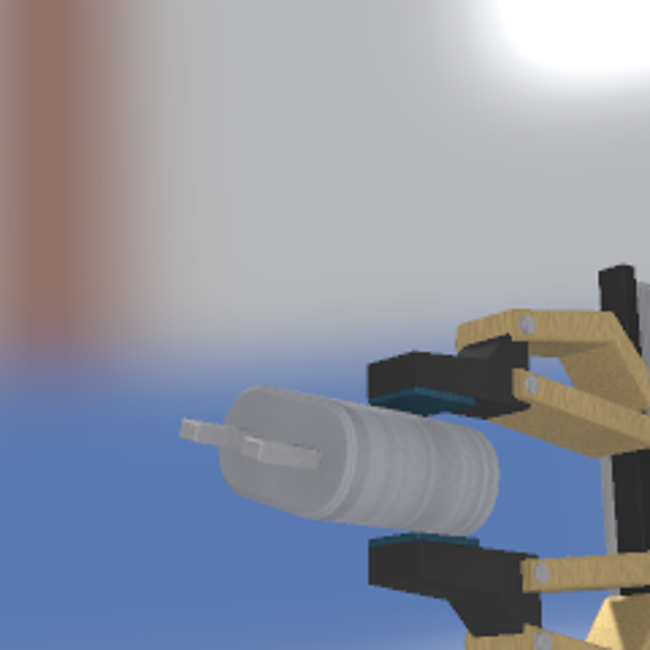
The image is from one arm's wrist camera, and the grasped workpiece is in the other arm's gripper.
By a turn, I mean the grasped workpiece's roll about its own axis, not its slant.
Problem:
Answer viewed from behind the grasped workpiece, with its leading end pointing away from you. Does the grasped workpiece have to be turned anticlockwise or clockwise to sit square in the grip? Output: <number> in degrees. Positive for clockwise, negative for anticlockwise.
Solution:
+18
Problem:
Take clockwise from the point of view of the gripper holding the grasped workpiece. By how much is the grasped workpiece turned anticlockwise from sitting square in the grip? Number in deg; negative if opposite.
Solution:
+18
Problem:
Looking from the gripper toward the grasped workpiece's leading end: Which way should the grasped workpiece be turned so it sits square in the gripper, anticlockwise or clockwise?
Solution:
clockwise
